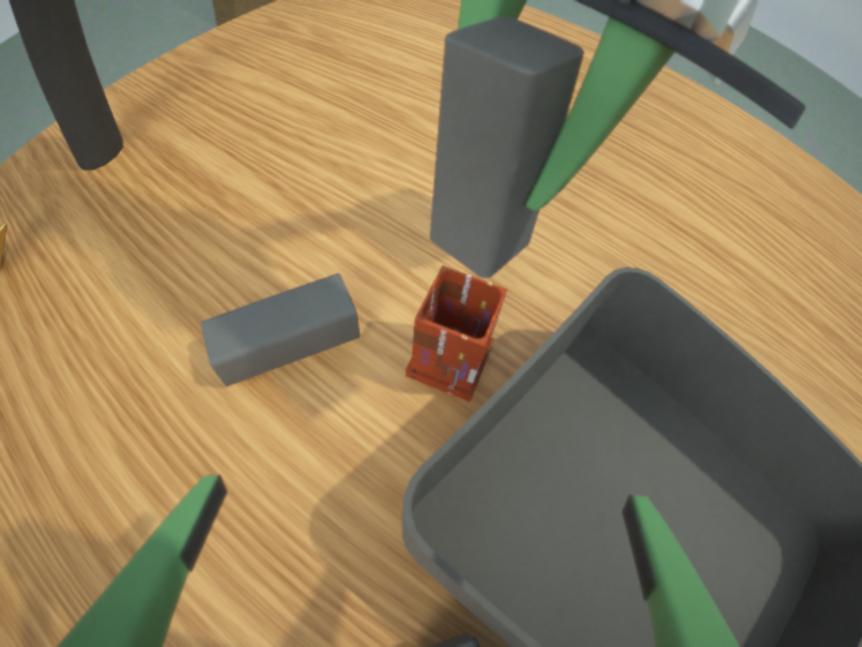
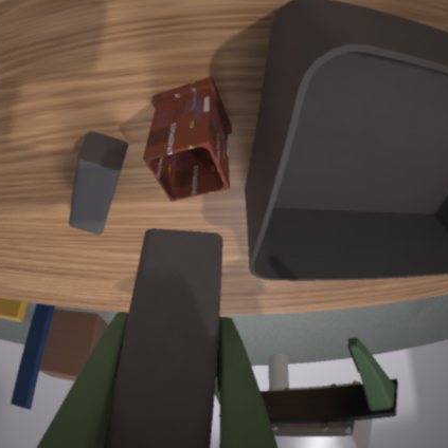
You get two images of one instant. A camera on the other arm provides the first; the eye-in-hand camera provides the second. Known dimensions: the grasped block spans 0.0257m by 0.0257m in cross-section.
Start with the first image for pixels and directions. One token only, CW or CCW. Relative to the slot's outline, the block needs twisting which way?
CCW

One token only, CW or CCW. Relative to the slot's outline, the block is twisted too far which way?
CW

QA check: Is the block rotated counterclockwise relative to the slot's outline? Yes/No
No

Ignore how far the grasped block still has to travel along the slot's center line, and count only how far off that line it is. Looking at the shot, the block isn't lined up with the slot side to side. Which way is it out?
Right

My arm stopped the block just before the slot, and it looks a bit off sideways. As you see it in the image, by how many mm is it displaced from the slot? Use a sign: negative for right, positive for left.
-1.4 mm

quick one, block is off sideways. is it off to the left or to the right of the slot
to the right
